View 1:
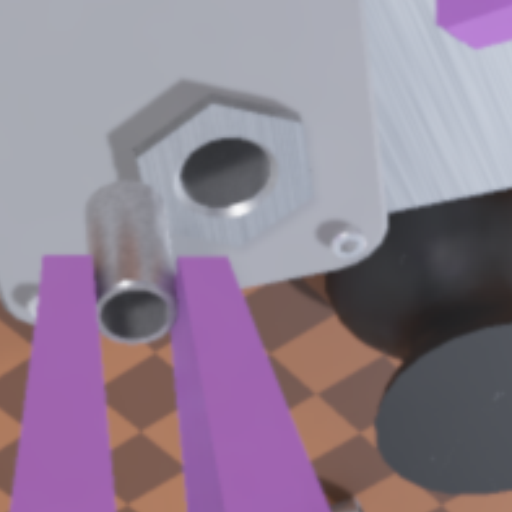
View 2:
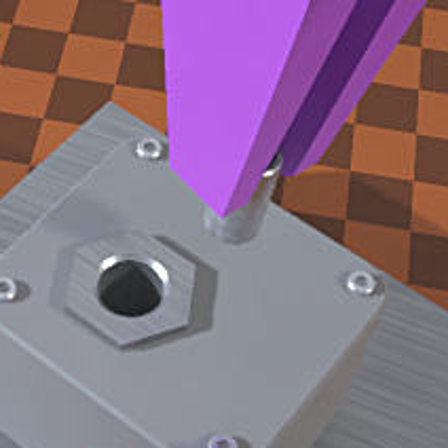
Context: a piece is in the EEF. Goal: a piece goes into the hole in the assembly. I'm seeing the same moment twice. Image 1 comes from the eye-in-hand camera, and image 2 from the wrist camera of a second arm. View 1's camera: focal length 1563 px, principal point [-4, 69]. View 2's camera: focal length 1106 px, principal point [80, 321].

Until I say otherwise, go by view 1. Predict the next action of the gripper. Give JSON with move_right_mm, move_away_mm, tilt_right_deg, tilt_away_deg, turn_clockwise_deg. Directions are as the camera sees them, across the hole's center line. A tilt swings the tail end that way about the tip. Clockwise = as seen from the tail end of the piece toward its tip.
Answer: {"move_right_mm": 12.1, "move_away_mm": 9.4, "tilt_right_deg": 3, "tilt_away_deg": 1, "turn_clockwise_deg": 0}
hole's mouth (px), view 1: [226, 177]
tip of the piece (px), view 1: [124, 211]
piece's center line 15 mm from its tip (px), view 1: [134, 308]
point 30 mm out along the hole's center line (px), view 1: [276, 363]
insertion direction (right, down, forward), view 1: [-0.05, -0.58, 0.81]
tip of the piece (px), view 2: [232, 221]
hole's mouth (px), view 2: [131, 285]
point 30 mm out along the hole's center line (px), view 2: [143, 165]
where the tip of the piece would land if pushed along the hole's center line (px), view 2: [221, 268]
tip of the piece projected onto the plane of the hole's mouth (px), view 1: [111, 139]
